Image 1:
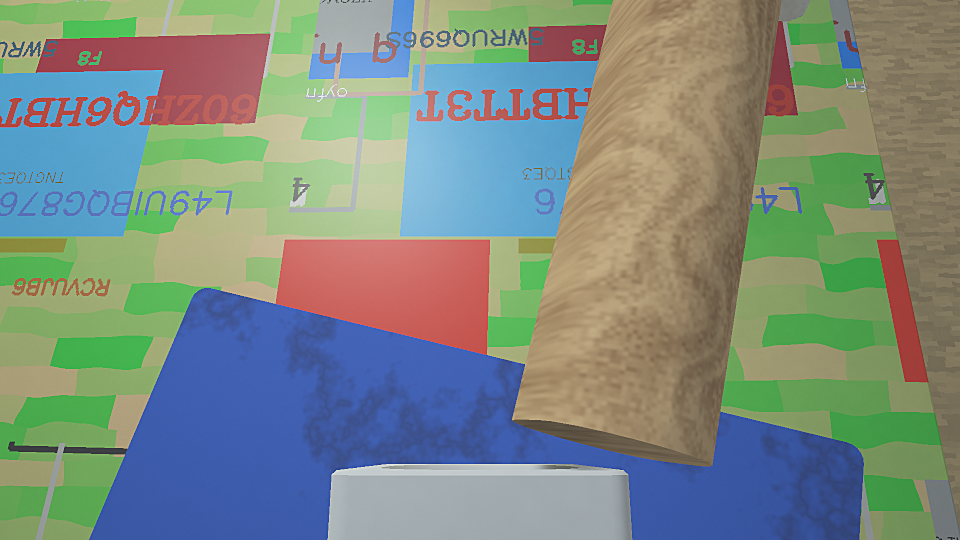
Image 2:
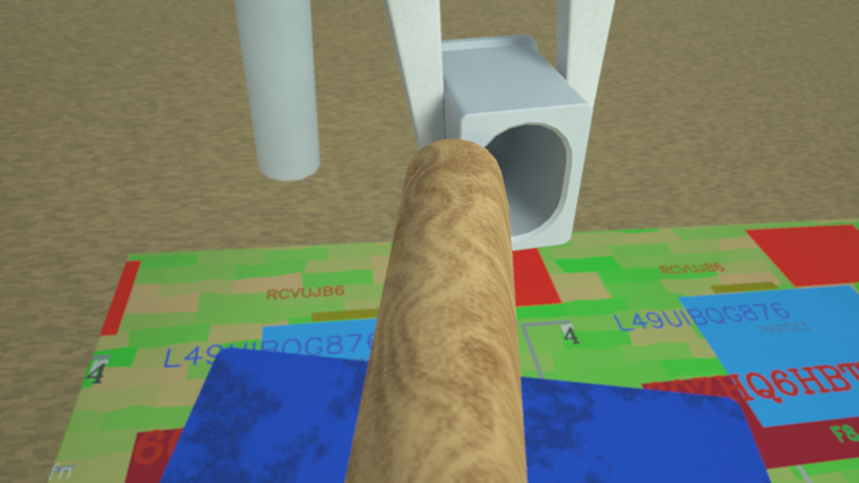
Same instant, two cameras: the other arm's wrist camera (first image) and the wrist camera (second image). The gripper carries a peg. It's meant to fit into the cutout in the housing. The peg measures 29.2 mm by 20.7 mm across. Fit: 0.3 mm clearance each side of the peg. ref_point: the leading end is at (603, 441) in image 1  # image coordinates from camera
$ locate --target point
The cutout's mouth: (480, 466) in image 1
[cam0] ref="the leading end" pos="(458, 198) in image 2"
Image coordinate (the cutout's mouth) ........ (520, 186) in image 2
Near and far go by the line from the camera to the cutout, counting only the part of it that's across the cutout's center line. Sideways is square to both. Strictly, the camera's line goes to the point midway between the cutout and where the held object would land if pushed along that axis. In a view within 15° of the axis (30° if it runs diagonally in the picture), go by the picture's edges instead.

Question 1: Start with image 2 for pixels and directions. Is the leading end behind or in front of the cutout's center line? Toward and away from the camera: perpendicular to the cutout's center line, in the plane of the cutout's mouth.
in front
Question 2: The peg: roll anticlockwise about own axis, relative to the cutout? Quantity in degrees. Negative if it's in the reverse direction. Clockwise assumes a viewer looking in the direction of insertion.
+14
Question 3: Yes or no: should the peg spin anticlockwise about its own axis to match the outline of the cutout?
no
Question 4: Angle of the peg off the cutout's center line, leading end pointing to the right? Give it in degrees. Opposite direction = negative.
+14
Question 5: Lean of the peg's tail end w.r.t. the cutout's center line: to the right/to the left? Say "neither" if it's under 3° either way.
left
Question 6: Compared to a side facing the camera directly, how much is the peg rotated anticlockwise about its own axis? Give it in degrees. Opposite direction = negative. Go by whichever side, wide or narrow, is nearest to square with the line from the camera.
+16
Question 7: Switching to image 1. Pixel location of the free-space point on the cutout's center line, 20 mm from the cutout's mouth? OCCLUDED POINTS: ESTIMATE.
(480, 308)
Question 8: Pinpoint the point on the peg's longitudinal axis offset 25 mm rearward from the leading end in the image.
(640, 256)
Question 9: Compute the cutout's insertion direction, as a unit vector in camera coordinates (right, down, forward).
[0.00, 0.96, -0.28]
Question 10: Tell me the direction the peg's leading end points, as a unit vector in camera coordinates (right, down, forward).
[-0.25, 0.93, -0.28]
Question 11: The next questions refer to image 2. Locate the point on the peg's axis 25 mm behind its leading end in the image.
(453, 273)
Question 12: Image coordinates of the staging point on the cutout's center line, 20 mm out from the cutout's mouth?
(551, 238)
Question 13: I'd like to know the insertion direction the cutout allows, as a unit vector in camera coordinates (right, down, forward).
[-0.18, -0.60, 0.78]
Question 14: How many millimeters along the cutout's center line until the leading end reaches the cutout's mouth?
3 mm
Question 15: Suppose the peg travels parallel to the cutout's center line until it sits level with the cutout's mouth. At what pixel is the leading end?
(455, 191)
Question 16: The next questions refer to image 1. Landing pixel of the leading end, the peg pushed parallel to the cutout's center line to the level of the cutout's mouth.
(604, 466)
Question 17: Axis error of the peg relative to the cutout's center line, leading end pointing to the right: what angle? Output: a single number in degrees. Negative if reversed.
-15
